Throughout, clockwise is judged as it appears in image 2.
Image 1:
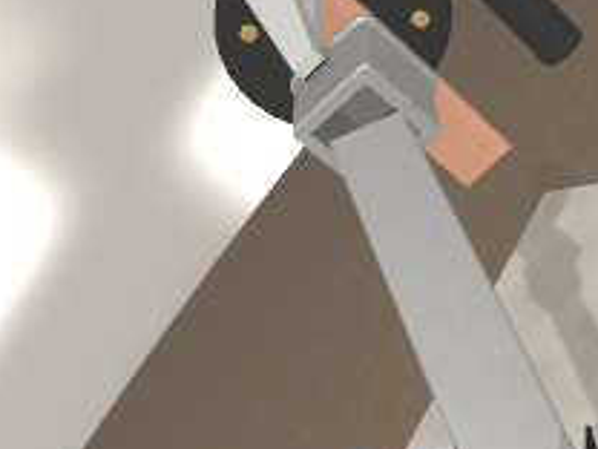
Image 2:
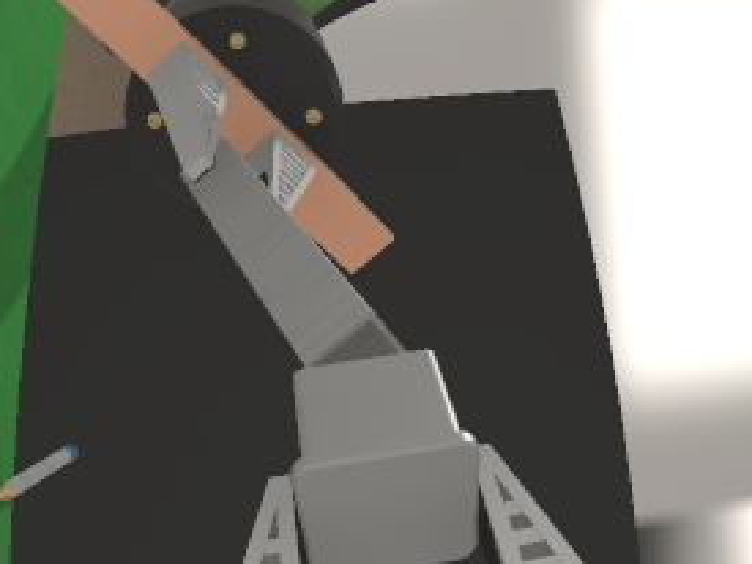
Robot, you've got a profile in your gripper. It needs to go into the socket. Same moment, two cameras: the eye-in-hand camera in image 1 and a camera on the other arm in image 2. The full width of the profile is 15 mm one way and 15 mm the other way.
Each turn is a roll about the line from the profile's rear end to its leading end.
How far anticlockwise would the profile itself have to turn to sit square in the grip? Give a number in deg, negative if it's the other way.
6.3
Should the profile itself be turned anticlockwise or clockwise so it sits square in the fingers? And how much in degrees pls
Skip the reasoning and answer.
Anticlockwise, 6.3 degrees
